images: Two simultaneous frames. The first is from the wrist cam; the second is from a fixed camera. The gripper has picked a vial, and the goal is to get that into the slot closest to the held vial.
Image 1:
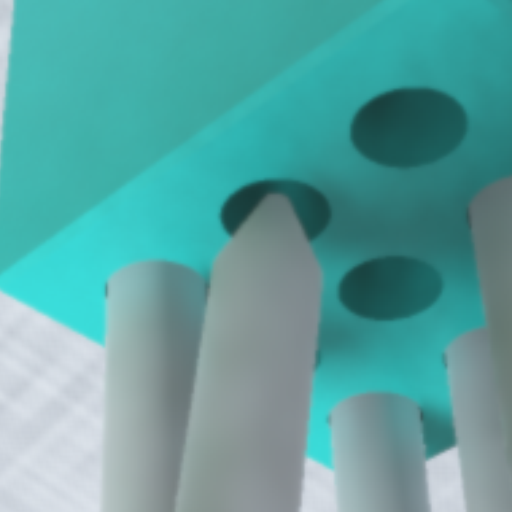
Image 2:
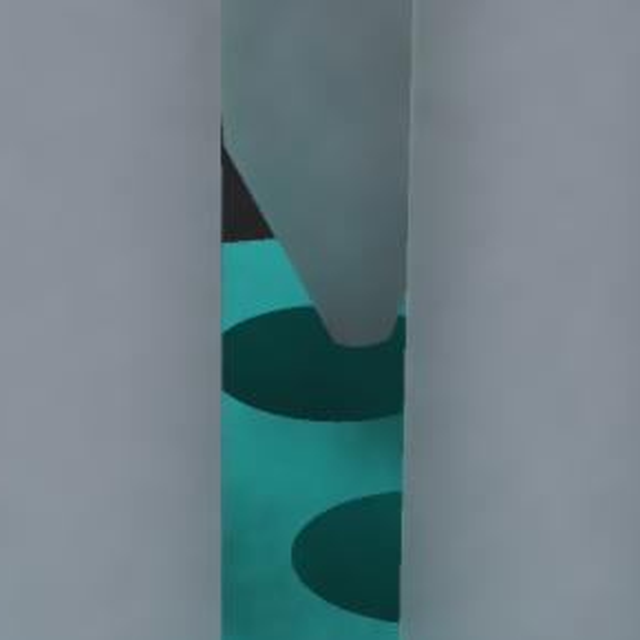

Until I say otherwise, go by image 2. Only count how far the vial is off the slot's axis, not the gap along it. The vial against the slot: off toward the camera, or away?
away
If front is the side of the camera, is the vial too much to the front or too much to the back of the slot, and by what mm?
Too much to the back, 2.0 mm.
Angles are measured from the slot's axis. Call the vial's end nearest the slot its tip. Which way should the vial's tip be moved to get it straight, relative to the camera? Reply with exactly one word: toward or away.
away
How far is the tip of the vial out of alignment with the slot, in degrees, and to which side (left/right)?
5 degrees, right
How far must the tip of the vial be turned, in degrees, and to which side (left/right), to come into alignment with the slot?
5 degrees, left
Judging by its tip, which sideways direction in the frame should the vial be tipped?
Left
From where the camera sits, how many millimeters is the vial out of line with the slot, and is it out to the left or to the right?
1.2 mm, to the right
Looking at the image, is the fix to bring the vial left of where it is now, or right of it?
The fix is to bring it left.
